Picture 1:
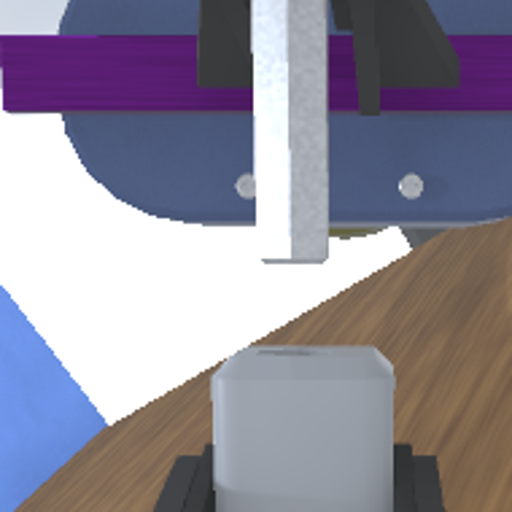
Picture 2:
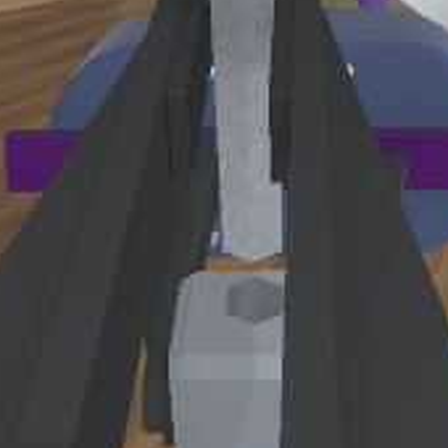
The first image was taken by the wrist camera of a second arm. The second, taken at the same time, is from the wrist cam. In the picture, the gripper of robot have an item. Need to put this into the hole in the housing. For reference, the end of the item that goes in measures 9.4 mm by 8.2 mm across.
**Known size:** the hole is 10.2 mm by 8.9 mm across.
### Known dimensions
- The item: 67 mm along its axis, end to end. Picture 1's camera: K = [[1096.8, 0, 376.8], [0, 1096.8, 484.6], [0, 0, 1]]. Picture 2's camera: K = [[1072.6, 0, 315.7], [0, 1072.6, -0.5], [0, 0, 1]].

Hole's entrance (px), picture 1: [295, 352]
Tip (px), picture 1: [293, 263]
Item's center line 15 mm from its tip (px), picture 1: [291, 130]
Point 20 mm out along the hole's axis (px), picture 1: [292, 179]
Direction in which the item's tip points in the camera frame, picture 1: [0.00, 0.98, 0.20]
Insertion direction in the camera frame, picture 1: [0.00, 0.98, 0.20]
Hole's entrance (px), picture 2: [255, 300]
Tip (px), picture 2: [253, 243]
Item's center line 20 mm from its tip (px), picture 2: [249, 124]
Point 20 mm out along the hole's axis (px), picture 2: [251, 188]
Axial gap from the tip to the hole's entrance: 10.5 mm
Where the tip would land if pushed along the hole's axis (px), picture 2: [255, 300]
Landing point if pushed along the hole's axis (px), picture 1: [295, 352]
